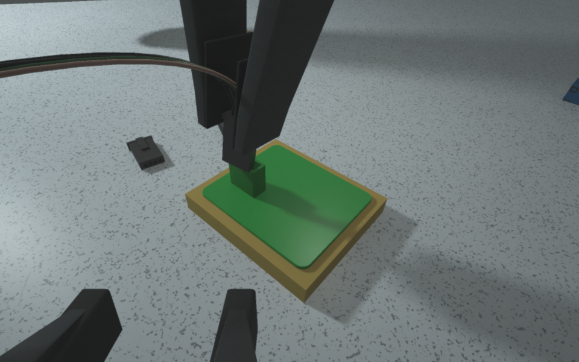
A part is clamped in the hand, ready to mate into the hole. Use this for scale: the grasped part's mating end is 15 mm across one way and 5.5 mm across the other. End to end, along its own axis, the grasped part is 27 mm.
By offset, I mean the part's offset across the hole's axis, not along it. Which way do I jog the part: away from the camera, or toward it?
away
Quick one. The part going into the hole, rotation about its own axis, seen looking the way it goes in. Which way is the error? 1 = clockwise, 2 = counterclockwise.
2
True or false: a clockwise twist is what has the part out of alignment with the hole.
False
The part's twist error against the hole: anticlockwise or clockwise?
The twist error is anticlockwise.
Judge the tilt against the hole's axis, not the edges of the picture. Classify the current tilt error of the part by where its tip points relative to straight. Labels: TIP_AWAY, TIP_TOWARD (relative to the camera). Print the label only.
TIP_AWAY
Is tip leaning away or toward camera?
away
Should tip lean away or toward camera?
toward
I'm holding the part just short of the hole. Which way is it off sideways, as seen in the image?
Left.
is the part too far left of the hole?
yes
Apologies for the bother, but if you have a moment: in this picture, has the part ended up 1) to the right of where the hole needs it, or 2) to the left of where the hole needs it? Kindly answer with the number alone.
2
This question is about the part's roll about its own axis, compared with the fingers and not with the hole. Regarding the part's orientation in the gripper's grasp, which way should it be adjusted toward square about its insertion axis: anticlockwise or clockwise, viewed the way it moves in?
Clockwise
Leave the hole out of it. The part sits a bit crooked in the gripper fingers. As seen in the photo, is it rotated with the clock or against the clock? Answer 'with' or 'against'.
against
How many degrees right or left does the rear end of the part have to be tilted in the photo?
8° left.
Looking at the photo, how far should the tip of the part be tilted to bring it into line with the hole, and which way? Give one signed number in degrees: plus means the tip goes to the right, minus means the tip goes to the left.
8°
